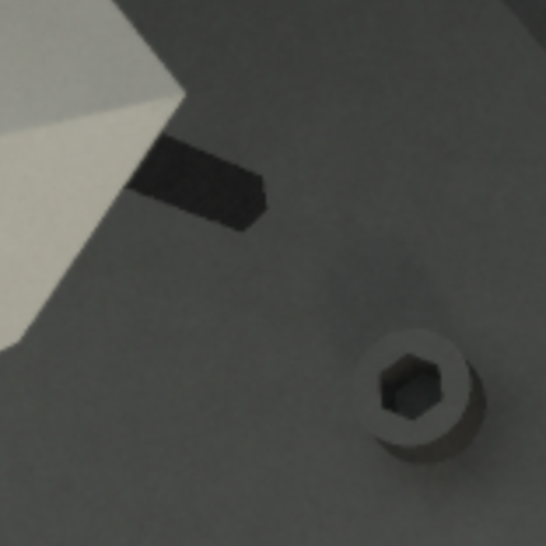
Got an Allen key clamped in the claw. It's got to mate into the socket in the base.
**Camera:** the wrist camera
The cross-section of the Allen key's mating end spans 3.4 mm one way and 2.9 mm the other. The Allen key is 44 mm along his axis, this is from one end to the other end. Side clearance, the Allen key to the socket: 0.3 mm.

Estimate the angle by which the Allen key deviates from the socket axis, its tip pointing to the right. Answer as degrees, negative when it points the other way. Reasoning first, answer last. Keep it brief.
Tip at x=239, y=200
10 mm back along its center line: x=149, y=163
If it were straight, that would be at x=179, y=129
The difference has a component of 32.3 px to the left
At about 20.85 px/mm, that's 32.3 / 20.85 = 1.5 mm
Its rear end leans asin(1.5 / 10) = 9° that way, so its tip points to the right
=> 9

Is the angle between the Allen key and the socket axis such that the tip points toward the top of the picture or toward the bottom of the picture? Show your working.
Tip at x=239, y=200
10 mm back along its center line: x=149, y=163
If it were straight, that would be at x=179, y=129
The difference has a component of 28.5 px toward the bottom of the picture
At about 20.16 px/mm, that's 28.5 / 20.16 = 1.4 mm
Its rear end leans asin(1.4 / 10) = 8° that way, so its tip points toward the top of the picture
=> Up

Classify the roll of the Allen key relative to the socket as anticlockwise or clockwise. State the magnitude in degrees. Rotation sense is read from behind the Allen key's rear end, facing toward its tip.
2° anticlockwise

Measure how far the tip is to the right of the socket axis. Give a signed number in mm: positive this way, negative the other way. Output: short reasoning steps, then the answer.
Tip at x=239, y=200, socket at x=410, y=386
Gap along the axis ≈ 28.8 mm
Pushed straight in, it lands at x=378, y=364
Its miss has a component of 31.2 px to the left
Scale that way ≈ 17.14 px/mm
Offset = 31.2 / 17.14 = 1.8 mm
=> -1.8

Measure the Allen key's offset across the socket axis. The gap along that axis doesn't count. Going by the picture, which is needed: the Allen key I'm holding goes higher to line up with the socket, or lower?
lower

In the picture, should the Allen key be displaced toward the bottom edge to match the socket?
Yes

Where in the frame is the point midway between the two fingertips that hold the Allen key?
x=10, y=77

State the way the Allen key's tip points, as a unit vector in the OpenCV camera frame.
[0.48, 0.21, 0.85]

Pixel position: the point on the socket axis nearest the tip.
x=276, y=225
